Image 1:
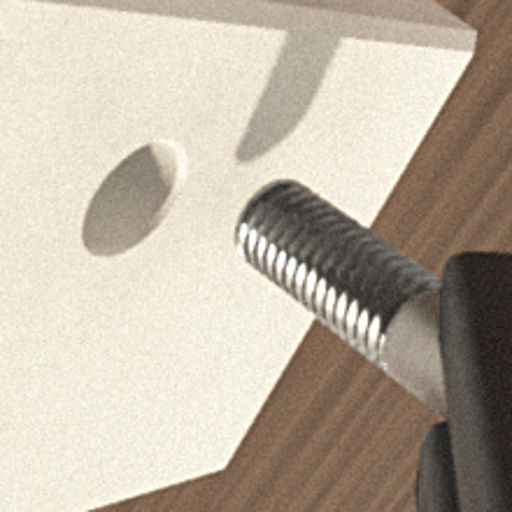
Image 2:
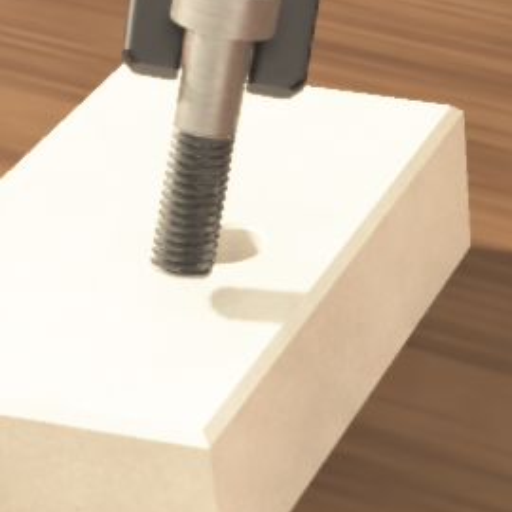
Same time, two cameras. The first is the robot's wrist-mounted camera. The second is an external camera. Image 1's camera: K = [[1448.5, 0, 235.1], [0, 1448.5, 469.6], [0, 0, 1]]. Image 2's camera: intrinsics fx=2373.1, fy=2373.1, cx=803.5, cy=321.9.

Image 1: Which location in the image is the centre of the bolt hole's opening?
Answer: (135, 200)

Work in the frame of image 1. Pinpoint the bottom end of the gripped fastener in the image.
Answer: (271, 220)

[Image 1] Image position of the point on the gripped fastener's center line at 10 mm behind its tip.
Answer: (348, 277)

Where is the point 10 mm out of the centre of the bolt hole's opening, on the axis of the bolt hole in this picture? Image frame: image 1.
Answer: (227, 279)

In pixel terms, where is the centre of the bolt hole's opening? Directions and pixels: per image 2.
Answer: (227, 243)

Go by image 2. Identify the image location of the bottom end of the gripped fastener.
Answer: (181, 268)

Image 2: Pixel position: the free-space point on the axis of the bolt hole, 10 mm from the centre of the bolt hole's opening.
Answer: (219, 176)

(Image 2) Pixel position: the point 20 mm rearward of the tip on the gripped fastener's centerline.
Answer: (206, 118)

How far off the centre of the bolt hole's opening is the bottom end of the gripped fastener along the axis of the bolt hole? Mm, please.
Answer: 4 mm

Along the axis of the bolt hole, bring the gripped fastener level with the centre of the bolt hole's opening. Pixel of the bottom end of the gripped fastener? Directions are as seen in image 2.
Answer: (184, 295)

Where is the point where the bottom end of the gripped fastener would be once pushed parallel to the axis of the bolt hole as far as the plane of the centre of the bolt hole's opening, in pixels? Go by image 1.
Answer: (238, 192)

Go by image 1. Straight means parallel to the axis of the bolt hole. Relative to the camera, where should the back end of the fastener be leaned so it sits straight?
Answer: Away from the camera

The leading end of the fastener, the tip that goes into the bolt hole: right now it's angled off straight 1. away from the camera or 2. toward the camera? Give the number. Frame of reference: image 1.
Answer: 1

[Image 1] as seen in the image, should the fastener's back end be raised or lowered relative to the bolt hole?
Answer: it should be lowered.

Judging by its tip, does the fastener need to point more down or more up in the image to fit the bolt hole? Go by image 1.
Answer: up

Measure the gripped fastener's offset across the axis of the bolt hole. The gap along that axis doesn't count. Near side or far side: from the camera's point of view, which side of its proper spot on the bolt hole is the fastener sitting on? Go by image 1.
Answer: Far side

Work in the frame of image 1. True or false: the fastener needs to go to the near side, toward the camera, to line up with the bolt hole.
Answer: True
